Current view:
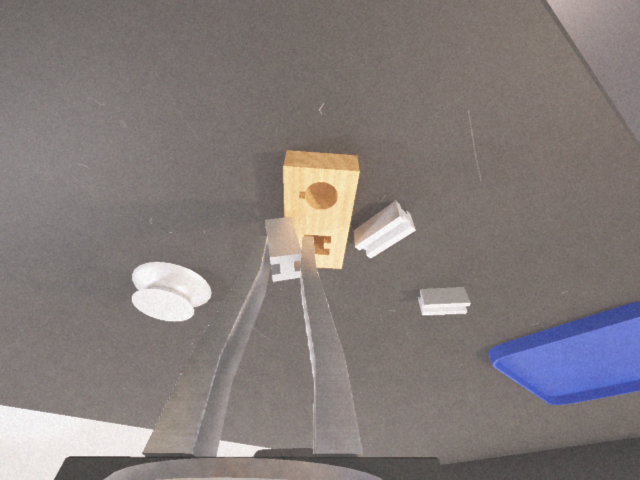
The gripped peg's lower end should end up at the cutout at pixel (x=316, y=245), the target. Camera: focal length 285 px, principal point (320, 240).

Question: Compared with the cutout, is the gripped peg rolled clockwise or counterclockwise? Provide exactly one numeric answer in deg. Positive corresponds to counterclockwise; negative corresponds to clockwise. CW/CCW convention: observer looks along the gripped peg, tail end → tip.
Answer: +3

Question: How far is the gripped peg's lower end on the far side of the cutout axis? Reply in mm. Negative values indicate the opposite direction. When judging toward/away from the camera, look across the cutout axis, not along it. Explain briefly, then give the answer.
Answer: Tip at (279, 229), cutout at (316, 245)
Gap along the axis ≈ 3.3 mm
Pushed straight in, it lands at (280, 225)
Its miss has a component of 15.2 px to the near side
Scale that way ≈ 1.13 px/mm
Offset = 15.2 / 1.13 = 13.5 mm
Final answer: -13.5

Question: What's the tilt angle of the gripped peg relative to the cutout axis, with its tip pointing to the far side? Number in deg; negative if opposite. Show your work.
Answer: If it were straight, the gripped peg would be seen about 43° from end-on
It's seen about 33° from end-on
Its tail end leans 43 - 33 = 10° to the near side, so its tip points to the far side
Final answer: +10

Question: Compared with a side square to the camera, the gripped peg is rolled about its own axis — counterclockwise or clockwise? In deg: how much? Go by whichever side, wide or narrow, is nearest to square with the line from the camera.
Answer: Clockwise, 5 degrees
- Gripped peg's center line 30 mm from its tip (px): (285, 260)
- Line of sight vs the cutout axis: 45 degrees
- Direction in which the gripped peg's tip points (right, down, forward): [-0.22, -0.57, 0.79]
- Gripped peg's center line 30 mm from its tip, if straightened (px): (272, 267)
